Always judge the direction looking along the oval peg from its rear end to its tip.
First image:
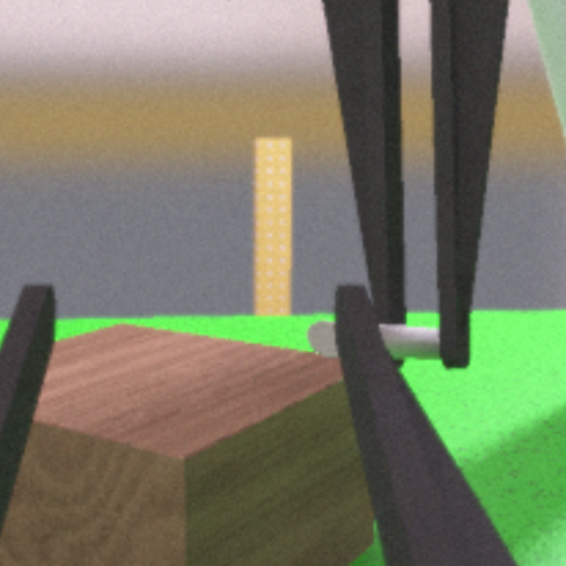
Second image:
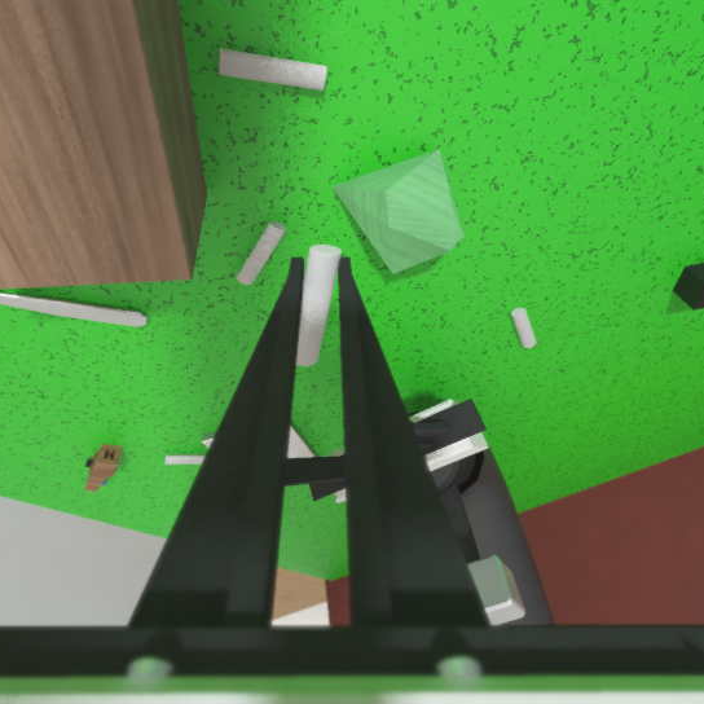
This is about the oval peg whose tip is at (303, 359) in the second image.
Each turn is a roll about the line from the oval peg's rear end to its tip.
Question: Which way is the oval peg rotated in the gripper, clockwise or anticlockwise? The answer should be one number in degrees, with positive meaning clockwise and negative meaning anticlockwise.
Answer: -16
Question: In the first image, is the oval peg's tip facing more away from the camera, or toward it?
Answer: Toward
